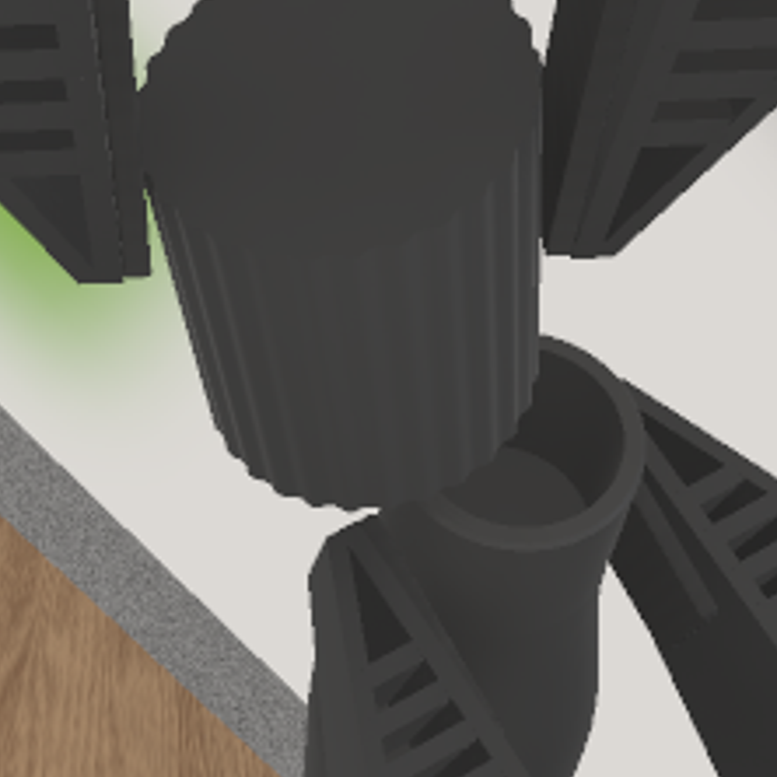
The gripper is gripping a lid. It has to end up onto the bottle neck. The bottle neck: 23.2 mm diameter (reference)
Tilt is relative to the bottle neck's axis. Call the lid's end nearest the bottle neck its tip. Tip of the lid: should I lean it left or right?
Left.
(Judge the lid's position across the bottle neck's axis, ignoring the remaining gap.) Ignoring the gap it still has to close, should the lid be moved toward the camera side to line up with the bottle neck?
Yes
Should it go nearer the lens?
Yes
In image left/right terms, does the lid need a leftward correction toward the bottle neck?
No
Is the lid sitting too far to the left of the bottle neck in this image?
Yes
